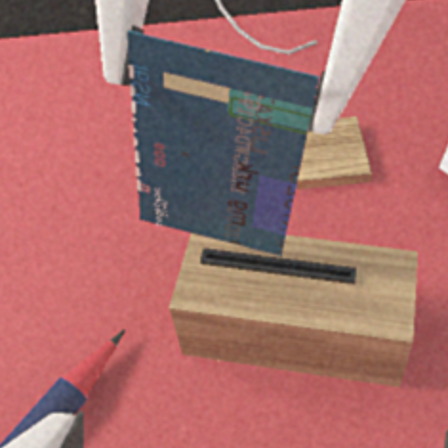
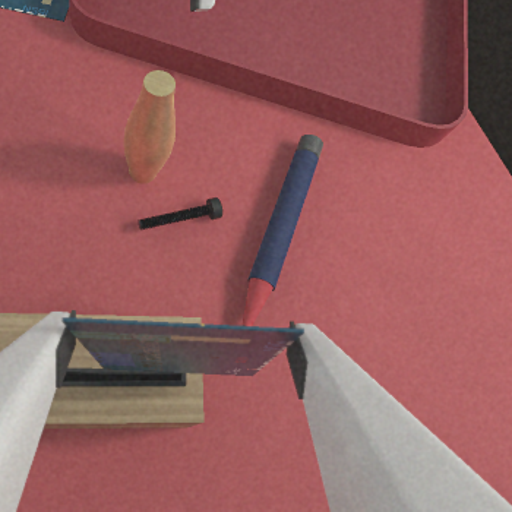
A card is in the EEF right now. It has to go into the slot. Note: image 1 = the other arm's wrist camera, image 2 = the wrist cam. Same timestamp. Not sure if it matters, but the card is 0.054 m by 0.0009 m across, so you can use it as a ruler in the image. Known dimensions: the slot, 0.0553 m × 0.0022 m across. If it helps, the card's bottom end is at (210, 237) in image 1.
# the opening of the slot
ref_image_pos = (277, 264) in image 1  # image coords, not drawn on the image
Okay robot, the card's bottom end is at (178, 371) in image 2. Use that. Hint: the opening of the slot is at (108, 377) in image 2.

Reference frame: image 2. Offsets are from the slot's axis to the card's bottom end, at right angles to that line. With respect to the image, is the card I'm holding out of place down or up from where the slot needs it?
up
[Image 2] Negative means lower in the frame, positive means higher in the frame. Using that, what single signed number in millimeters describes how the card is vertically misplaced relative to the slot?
+1 mm
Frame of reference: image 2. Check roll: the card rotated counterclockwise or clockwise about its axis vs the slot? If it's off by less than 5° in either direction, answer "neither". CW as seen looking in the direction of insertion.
neither
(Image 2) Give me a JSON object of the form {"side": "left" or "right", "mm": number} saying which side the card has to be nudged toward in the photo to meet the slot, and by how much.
{"side": "left", "mm": 25}
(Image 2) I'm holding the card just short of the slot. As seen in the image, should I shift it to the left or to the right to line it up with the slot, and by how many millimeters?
To the left, 25 mm
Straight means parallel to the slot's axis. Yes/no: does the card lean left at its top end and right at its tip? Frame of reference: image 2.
yes
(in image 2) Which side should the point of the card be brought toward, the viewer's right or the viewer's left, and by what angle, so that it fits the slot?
The viewer's left, 8°
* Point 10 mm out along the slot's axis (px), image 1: (277, 248)
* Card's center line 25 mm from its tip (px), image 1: (213, 194)
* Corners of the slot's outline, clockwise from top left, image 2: (34, 373), (180, 374), (180, 380), (33, 379)
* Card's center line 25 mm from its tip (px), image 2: (179, 362)
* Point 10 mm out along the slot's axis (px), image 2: (109, 373)
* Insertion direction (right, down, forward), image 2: [-0.16, 0.48, 0.86]
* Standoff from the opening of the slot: 12 mm
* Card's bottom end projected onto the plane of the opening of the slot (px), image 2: (173, 376)
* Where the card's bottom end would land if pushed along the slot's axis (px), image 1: (213, 256)
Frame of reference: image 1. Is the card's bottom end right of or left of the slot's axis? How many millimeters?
24 mm left
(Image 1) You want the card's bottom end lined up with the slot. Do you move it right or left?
Right
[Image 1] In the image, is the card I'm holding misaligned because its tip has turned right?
No
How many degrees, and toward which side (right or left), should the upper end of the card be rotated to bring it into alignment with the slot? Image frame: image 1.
8° to the left
